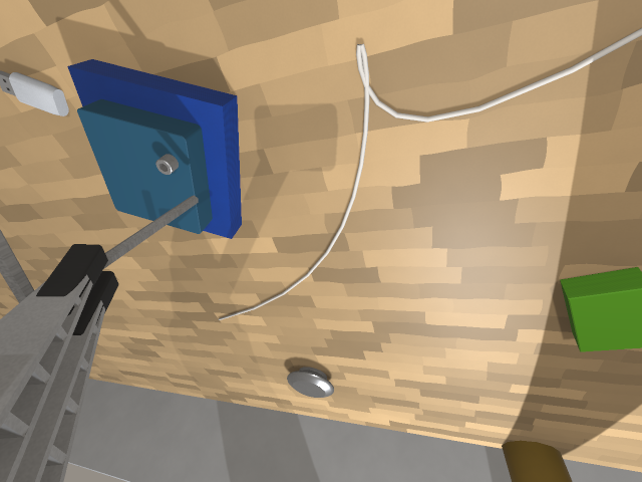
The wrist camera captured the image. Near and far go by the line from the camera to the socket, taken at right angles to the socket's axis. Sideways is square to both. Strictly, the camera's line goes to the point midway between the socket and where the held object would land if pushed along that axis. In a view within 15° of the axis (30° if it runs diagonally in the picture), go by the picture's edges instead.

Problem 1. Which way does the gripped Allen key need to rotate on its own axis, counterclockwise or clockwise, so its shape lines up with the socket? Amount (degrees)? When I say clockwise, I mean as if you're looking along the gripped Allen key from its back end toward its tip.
Unclear from this view: probably between 19° clockwise and 20° counterclockwise. I'd look again from closer, or from another side.

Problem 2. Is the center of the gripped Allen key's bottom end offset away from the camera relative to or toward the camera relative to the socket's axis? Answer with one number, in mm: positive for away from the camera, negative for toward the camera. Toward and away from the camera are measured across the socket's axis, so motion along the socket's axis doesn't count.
-6.6

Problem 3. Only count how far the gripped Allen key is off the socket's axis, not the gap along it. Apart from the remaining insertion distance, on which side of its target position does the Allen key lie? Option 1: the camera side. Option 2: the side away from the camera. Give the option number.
1

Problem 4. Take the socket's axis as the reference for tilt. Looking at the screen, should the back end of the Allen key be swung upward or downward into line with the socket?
downward

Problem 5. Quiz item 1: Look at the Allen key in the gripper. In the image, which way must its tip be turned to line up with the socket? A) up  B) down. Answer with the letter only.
A
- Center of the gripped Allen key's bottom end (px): (195, 199)
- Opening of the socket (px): (163, 167)
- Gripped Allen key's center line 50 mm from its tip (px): (120, 249)
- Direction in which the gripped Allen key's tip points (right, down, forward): [0.29, -0.53, 0.80]
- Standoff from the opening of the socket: 6.7 mm
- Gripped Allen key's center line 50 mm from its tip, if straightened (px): (132, 264)
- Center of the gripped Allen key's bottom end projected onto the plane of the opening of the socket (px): (201, 192)
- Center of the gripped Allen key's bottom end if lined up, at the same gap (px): (155, 173)
